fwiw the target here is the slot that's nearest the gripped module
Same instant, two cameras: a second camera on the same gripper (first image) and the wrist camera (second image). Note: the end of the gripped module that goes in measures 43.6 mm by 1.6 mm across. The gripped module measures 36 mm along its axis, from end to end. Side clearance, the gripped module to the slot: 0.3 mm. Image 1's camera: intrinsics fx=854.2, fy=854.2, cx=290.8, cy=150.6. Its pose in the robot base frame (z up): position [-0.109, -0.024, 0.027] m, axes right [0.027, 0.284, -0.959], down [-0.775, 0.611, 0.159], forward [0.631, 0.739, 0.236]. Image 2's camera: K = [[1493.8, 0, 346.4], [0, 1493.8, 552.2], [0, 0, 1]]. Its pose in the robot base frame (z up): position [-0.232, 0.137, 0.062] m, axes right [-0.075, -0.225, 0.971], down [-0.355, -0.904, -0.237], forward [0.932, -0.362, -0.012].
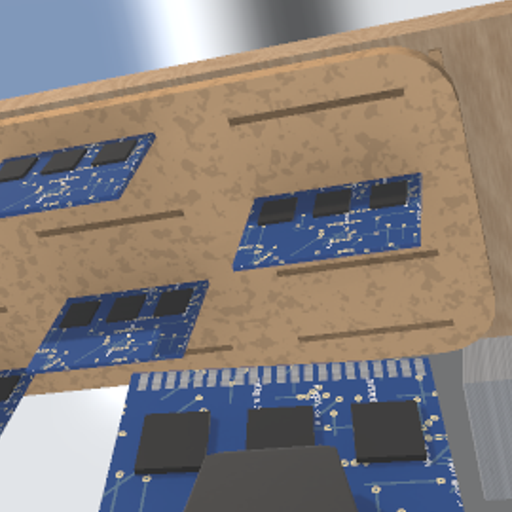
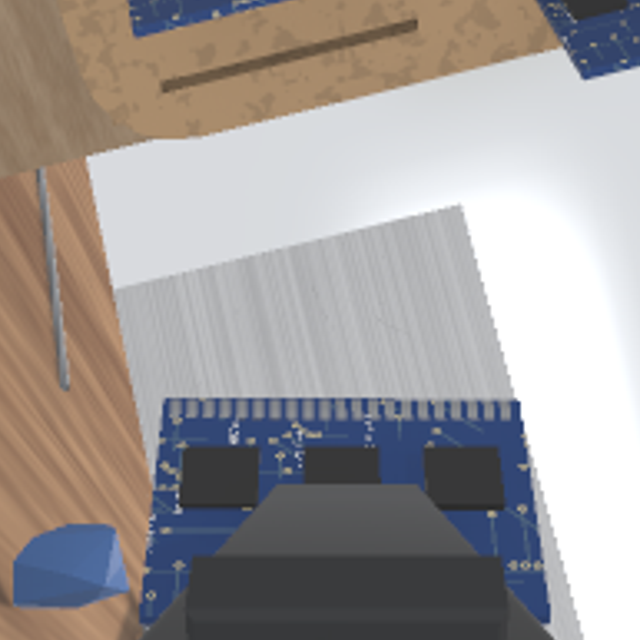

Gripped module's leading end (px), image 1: (280, 368)
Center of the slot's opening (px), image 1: (314, 107)
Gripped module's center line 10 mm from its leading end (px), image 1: (279, 417)
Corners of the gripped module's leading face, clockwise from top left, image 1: (134, 372), (426, 356), (426, 365), (135, 380)
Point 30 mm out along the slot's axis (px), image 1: (298, 168)
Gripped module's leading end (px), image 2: (342, 402)
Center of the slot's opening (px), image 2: (289, 56)
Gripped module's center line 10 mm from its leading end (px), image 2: (343, 457)
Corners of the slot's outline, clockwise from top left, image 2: (159, 82), (416, 18), (418, 30), (162, 93)
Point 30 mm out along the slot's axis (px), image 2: (314, 143)
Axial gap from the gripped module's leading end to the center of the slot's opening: 92.4 mm
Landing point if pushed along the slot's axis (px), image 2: (256, 65)
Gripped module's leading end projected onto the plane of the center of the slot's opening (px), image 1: (336, 102)

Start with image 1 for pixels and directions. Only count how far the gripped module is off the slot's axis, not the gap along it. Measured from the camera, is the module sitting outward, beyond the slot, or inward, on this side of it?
Inward

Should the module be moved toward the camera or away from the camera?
away from the camera

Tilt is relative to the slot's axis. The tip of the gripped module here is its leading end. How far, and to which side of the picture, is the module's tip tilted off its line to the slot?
8° to the left

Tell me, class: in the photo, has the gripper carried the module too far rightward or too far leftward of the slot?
It has carried it too far rightward.

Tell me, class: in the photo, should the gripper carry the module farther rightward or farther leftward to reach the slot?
It should carry it farther leftward.

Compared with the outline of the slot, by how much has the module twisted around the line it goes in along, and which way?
Clockwise, 11°.

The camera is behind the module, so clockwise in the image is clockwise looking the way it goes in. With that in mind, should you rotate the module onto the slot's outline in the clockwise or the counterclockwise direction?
Rotate it in the counterclockwise direction.

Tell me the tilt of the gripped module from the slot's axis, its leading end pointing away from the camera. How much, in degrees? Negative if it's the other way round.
+4

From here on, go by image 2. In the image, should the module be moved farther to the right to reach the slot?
Yes

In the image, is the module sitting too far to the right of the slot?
No
